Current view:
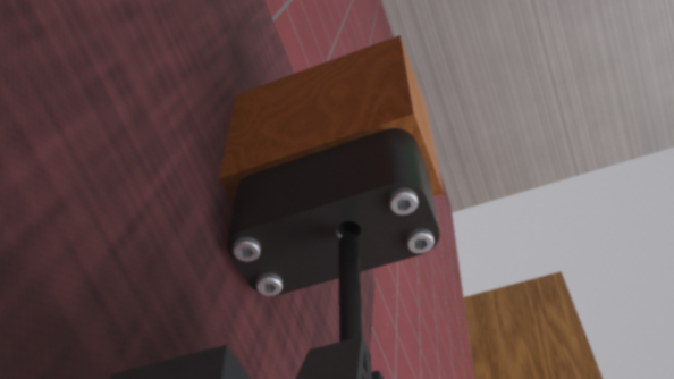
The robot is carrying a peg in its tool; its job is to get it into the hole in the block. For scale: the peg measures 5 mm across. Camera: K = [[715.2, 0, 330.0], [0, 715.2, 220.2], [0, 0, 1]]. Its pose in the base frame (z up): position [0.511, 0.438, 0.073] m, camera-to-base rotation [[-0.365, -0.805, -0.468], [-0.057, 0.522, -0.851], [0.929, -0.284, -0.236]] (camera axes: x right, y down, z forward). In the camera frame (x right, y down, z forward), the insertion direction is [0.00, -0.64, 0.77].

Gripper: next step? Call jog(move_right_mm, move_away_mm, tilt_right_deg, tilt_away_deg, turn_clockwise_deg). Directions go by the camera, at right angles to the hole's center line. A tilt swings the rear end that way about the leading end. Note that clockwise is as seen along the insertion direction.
jog(0.0, 0.0, 0, 1, 0)
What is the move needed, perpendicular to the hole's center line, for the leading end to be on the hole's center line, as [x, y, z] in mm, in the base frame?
[0.0, 0.0, 0.0]
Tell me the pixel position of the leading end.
(348, 234)
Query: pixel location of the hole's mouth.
(348, 230)
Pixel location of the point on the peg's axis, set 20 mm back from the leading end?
(349, 291)
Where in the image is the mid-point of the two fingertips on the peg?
(349, 367)
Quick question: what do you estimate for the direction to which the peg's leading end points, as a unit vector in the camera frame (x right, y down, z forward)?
[0.00, -0.64, 0.77]
